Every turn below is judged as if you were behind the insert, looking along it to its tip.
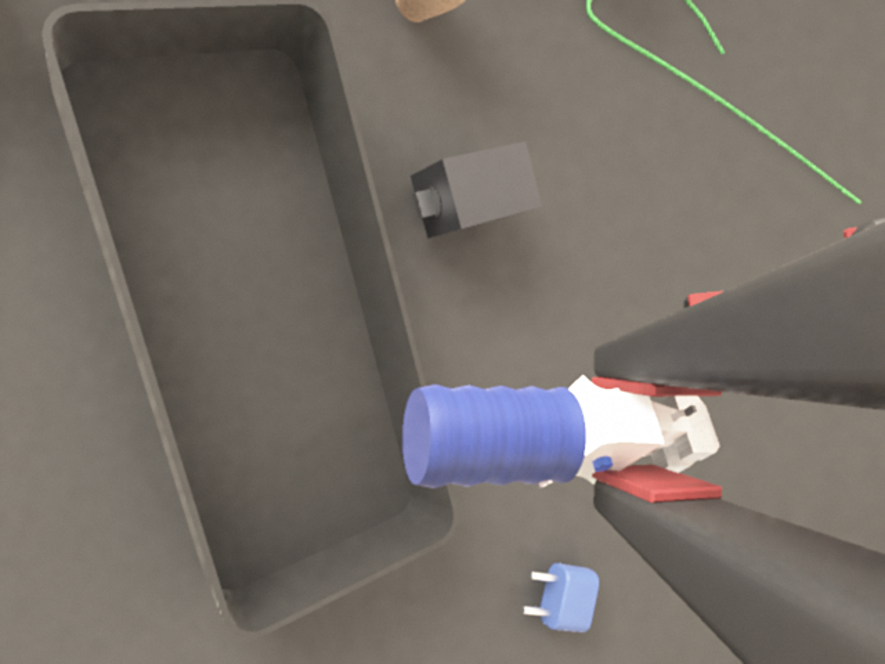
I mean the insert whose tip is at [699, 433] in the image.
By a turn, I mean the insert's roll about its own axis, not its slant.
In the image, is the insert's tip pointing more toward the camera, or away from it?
Away
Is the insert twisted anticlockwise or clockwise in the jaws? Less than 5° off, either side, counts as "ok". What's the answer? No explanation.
Anticlockwise
